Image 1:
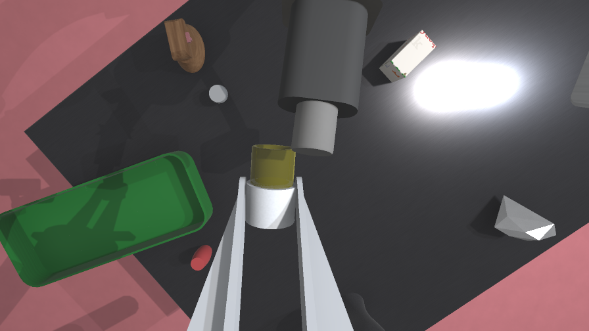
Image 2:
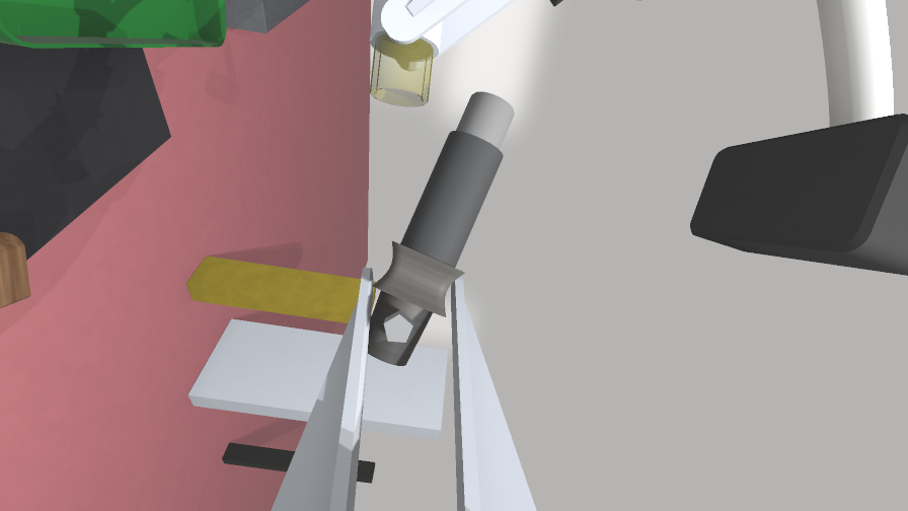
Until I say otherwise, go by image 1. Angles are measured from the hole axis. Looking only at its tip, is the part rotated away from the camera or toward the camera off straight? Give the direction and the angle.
Toward the camera, 17°
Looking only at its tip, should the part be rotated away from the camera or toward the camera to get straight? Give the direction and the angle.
Away from the camera, 17°
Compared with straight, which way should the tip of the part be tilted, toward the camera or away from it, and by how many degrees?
Away from the camera, 17°
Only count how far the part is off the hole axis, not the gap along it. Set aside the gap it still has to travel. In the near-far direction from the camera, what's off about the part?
It's too near the camera.
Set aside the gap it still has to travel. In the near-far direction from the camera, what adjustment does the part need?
Move it farther from the camera.
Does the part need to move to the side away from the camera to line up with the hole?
Yes
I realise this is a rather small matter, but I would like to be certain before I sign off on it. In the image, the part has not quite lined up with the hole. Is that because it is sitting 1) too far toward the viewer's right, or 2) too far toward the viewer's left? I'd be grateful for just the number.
1
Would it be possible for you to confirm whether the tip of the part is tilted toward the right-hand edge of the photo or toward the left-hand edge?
It is tilted toward the left-hand edge.
